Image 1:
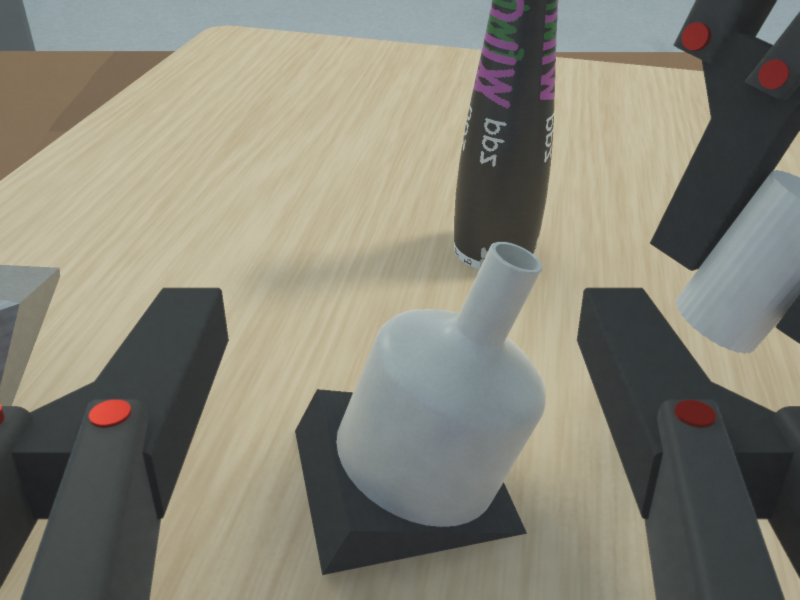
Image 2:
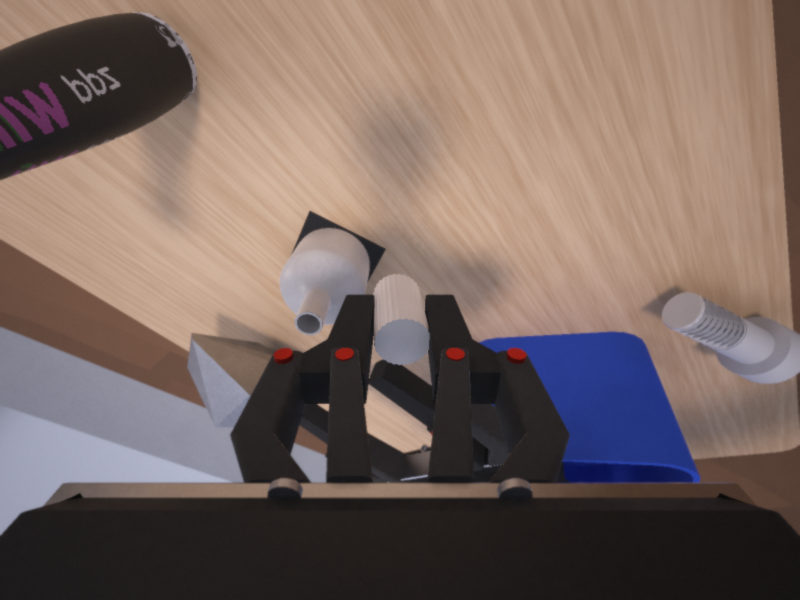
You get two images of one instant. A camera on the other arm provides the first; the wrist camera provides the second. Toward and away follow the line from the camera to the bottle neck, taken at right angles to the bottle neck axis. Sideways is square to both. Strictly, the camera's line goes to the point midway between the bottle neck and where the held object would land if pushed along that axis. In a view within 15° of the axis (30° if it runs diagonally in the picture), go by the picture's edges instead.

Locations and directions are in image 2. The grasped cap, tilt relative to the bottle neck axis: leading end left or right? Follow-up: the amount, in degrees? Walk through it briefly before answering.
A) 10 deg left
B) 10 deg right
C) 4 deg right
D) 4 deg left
Leading end at (396,294)
20 mm back along its center line: (400,325)
If it were straight, that would be at (396,325)
The difference has a component of 4.3 px right
At about 3.15 px/mm, that's 4.3 / 3.15 = 1.4 mm
Its rear end leans asin(1.4 / 20) = 4° that way, so its leading end points left
Answer: D
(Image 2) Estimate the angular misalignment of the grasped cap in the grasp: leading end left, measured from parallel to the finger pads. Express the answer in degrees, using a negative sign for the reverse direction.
4
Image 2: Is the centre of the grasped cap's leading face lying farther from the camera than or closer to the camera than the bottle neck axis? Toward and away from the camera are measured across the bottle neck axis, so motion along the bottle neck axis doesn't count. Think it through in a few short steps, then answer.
Image 2: leading end at (396,294), bottle neck at (308,323)
Image 1: leading end at (715,322), bottle neck at (516,256)
Let g be the gap along the axis, d the offset away from image 2's camera, and s the offset to the right in image 2
s ≈ 29.9 mm
In image 2 it looks -20.7 mm out along the axis: 0.59 g + 0.79 d - 0.14 s = -20.7
In image 1 it looks 4.9 mm out along the axis: 0.92 g - 0.29 d - 0.27 s = 4.9
Solving: g = 6.1 mm, d = -25.4 mm
Answer: closer
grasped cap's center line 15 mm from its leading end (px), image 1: (765,261)
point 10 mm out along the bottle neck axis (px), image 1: (537,214)
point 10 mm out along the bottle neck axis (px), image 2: (302,338)
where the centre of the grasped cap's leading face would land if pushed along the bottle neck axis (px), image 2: (396,286)
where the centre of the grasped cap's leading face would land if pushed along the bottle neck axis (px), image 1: (698,346)
